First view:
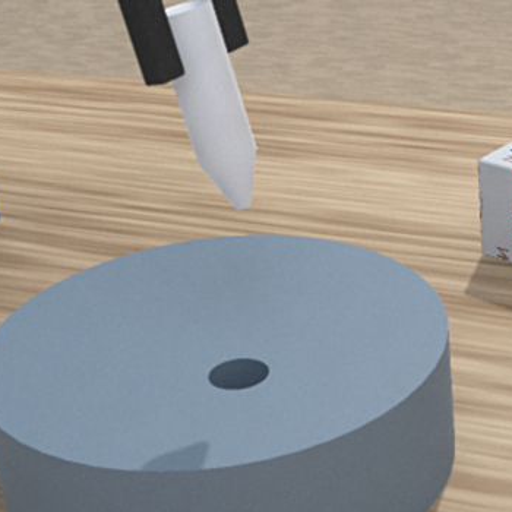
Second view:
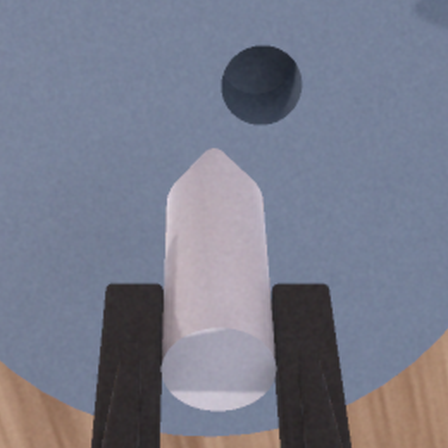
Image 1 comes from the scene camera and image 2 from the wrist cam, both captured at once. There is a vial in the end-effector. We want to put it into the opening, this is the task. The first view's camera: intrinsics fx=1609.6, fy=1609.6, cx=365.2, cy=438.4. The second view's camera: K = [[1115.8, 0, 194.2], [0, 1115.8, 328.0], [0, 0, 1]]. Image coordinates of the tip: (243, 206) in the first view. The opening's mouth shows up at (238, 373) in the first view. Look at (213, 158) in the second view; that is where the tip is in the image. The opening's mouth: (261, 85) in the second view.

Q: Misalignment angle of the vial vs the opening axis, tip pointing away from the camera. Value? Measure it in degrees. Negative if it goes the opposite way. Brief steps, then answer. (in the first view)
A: If it were straight, the vial would be seen about 66° from end-on
It's seen about 76° from end-on
Its rear end leans 76 - 66 = 10° away from the camera, so its tip points towards the camera
Final answer: -10

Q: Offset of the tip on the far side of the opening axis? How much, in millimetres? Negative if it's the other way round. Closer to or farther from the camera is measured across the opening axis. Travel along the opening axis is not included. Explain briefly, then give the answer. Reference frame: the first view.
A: The first view: tip at (243, 206), opening at (238, 373)
The second view: tip at (213, 158), opening at (261, 85)
Let g be the gap along the axis, d the offset away from the first view's camera, and s the offset to the right in the first view
s ≈ 7.2 mm
In the first view it looks 41.8 mm out along the axis: 0.87 g + 0.5 d = 41.8
In the second view it looks -9.9 mm across the axis (right is positive): -0.83 d - 0.55 s = -9.9
Solving: g = 43.9 mm, d = 7.2 mm
Final answer: 7.2

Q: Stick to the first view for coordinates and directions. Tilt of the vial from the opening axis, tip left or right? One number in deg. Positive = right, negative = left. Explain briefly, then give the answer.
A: Tip at (243, 206)
50 mm back along its center line: (182, 13)
If it were straight, that would be at (218, 13)
The difference has a component of 36.0 px left
At about 4.18 px/mm, that's 36.0 / 4.18 = 8.6 mm
Its rear end leans asin(8.6 / 50) = 10° that way, so its tip points right
Final answer: 10

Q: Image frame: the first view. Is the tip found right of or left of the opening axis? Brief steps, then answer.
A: Tip at (243, 206), opening at (238, 373)
Gap along the axis ≈ 44.2 mm
Pushed straight in, it lands at (263, 357)
Its miss has a component of 26.9 px right
Scale that way ≈ 3.75 px/mm
Offset = 26.9 / 3.75 = 7.2 mm
Final answer: Right
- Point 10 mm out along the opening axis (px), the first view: (234, 341)
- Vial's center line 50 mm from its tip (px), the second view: (218, 364)
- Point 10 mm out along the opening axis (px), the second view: (264, 99)
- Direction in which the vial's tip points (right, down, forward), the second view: [0.00, -0.66, 0.75]
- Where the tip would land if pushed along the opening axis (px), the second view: (211, 86)

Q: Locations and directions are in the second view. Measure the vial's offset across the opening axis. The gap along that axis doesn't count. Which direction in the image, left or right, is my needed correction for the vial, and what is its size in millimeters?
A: Right, 10.1 mm
